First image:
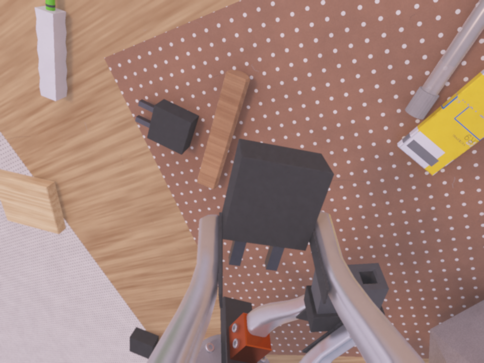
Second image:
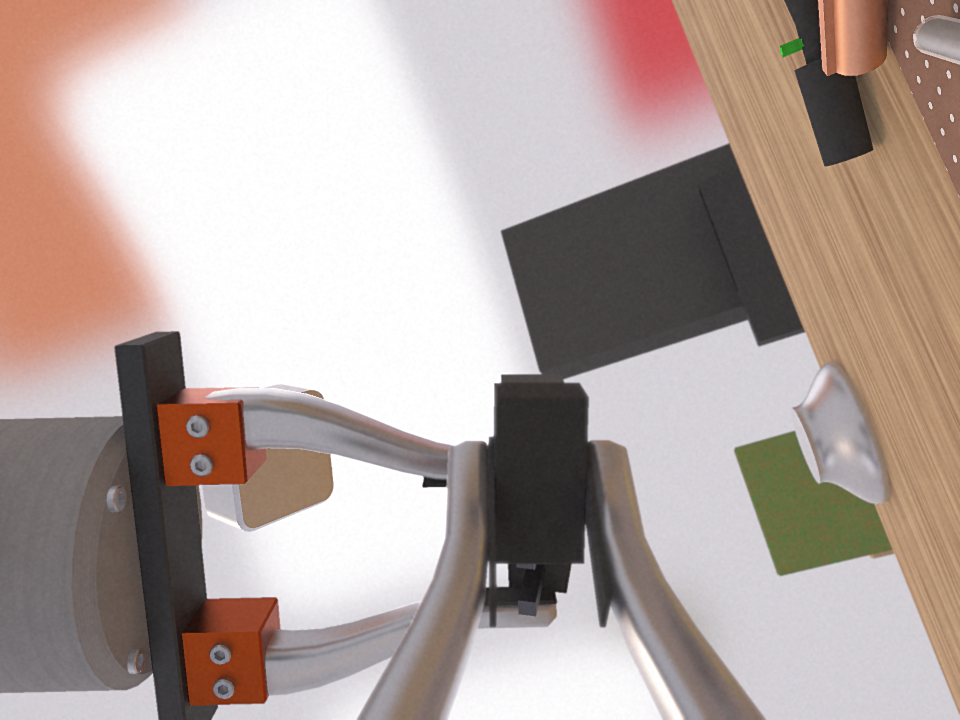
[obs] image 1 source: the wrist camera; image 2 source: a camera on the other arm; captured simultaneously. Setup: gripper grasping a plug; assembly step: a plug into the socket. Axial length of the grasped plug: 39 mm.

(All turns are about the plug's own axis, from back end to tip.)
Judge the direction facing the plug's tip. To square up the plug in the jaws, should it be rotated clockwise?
no
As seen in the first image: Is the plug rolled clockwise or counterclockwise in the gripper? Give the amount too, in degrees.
counterclockwise, 2°
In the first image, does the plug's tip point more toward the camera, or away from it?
away
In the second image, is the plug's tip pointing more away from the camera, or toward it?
toward
